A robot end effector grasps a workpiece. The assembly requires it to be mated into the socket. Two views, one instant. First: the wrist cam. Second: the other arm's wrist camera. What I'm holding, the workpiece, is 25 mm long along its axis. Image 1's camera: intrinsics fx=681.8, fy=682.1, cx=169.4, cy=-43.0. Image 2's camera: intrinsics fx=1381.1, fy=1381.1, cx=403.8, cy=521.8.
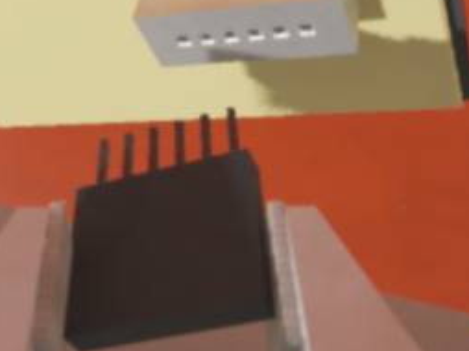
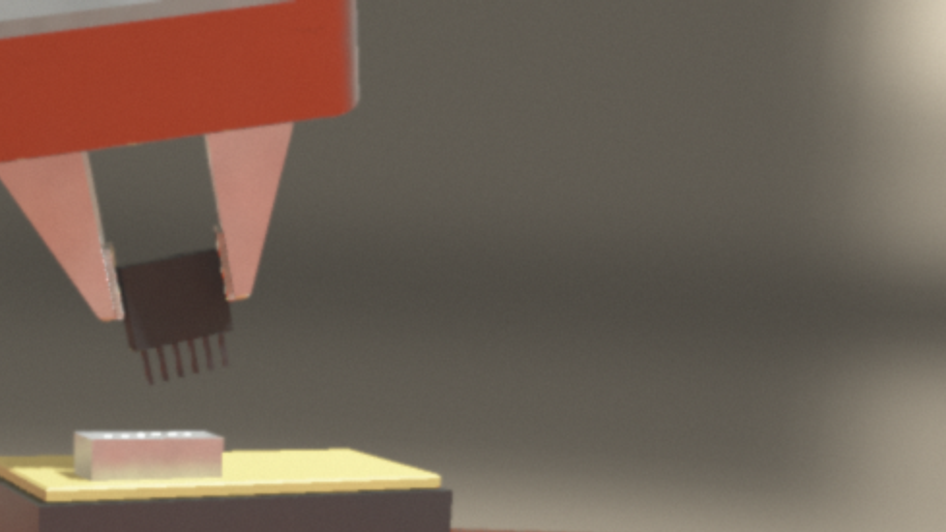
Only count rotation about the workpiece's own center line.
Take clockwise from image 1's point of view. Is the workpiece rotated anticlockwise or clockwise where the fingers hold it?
anticlockwise

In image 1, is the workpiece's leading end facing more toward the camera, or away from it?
away

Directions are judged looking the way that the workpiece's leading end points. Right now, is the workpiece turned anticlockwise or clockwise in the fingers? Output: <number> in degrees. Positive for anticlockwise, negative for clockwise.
22
